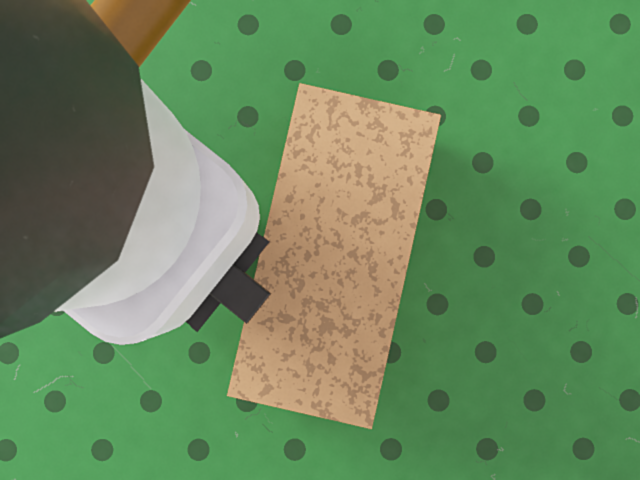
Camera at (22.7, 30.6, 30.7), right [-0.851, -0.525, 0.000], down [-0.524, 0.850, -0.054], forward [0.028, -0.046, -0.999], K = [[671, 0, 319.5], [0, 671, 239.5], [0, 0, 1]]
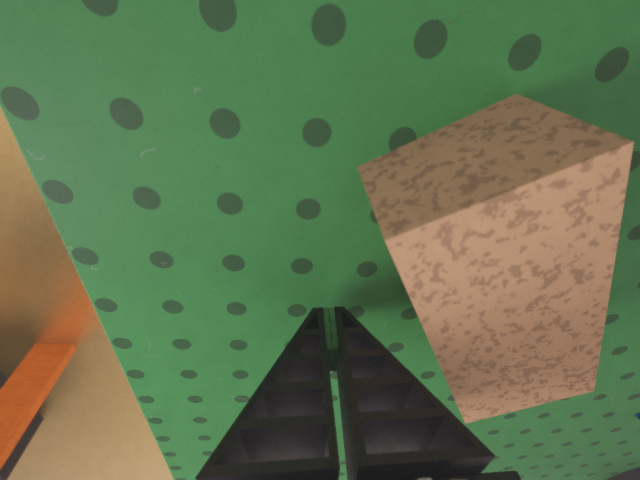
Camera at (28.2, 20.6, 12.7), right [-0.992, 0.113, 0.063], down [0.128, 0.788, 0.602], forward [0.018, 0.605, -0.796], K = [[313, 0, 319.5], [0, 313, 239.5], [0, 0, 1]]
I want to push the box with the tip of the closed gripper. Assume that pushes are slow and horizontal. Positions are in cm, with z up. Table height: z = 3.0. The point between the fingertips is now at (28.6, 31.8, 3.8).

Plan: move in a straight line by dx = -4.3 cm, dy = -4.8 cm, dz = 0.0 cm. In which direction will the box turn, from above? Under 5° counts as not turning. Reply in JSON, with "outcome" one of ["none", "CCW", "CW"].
{"outcome": "CW"}
